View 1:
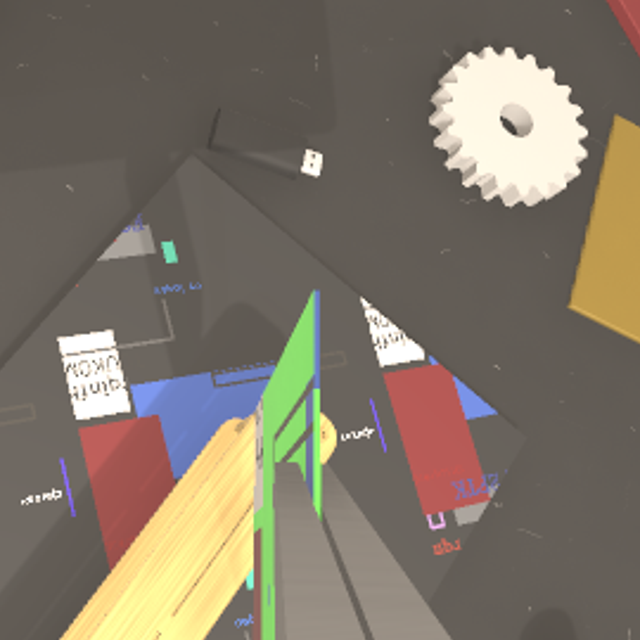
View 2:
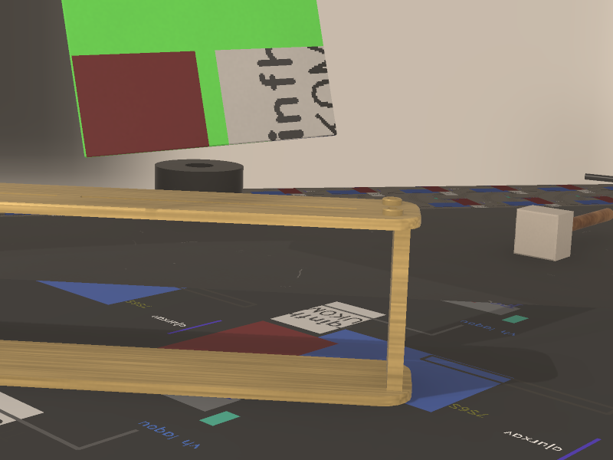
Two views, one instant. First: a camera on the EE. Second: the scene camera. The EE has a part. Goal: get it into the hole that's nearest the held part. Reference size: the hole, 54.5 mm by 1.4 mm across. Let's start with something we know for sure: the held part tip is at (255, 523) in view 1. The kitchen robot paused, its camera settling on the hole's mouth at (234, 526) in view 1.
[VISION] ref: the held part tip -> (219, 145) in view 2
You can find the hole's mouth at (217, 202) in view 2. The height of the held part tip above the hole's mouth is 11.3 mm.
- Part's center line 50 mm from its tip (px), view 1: (284, 498)
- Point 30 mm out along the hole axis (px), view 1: (283, 510)
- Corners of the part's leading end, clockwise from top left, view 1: (254, 416), (258, 416), (256, 635), (252, 635)
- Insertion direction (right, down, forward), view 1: [-0.24, 0.23, 0.94]
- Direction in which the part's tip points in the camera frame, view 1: [0.04, 0.21, 0.98]
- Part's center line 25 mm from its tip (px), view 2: (199, 18)
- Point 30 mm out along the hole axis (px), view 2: (220, 47)
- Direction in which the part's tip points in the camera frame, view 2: [0.15, 0.99, -0.02]
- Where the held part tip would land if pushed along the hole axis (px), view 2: (218, 203)
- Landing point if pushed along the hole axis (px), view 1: (238, 528)
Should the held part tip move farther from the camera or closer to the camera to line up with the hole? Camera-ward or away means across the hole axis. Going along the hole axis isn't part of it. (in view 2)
Farther
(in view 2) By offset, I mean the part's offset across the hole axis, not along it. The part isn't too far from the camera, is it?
No, it isn't.
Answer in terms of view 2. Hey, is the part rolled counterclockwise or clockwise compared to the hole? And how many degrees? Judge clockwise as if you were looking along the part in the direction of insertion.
Counterclockwise, 36°
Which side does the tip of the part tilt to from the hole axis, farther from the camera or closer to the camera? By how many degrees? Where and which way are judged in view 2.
Closer, 13°
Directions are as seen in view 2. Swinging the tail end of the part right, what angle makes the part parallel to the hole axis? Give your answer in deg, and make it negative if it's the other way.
10
